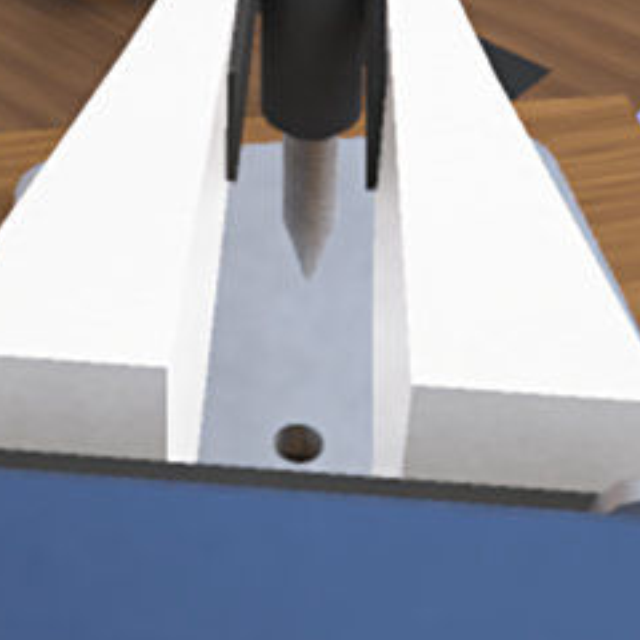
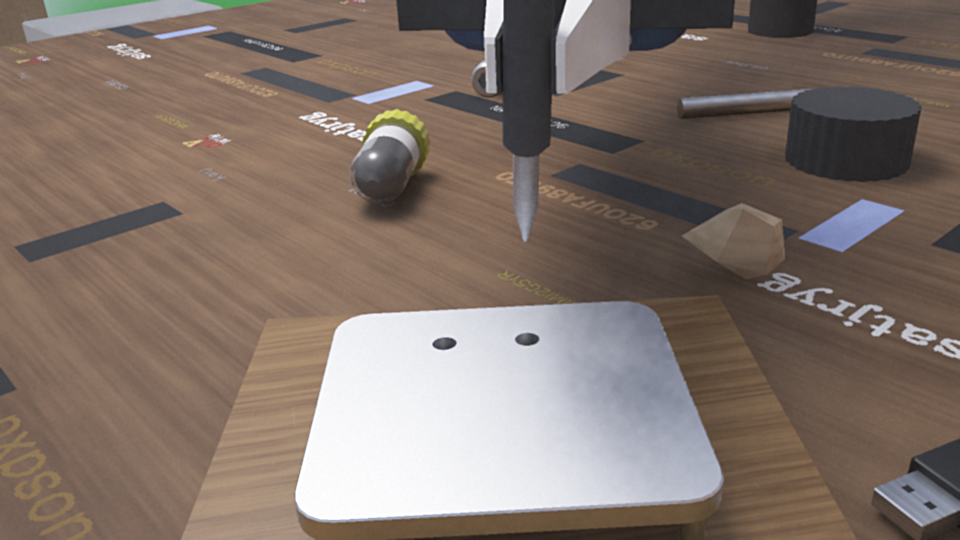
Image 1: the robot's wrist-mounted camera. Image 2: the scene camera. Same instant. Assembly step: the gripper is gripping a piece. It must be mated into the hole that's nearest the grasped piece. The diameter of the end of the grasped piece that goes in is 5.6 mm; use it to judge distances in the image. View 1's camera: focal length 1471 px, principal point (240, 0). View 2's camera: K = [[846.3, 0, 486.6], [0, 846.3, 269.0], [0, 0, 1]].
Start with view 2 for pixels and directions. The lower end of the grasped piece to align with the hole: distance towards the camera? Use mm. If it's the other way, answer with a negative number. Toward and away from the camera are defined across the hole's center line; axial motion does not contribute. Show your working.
View 2: tip at (525, 240), hole at (527, 339)
View 1: tip at (308, 278), hole at (298, 443)
Let g be the gap along the axis, d the offset away from view 2's camera, and s the offset to the right in view 2
s ≈ 0.1 mm
In view 2 it looks 21.9 mm out along the axis: 0.85 g + 0.53 d = 21.9
In view 1 it looks 17.0 mm out along the axis: 0.66 g - 0.75 d - 0.12 s = 17.0
Solving: g = 25.8 mm, d = 0.0 mm
Answer: 0.0

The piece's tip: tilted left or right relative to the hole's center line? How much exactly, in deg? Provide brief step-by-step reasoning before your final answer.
Tip at (525, 240)
30 mm back along its center line: (527, 109)
If it were straight, that would be at (522, 109)
The difference has a component of 5.1 px right
At about 4.85 px/mm, that's 5.1 / 4.85 = 1.1 mm
Its tail end leans asin(1.1 / 30) = 2° that way, so its tip points left
Answer: Left, 2 degrees
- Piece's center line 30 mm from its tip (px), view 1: (312, 46)
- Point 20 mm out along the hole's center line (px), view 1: (306, 318)
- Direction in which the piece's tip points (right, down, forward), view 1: [0.01, 0.85, 0.53]
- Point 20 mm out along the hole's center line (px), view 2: (525, 263)
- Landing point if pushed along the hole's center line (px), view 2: (527, 339)
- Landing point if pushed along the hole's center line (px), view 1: (297, 443)
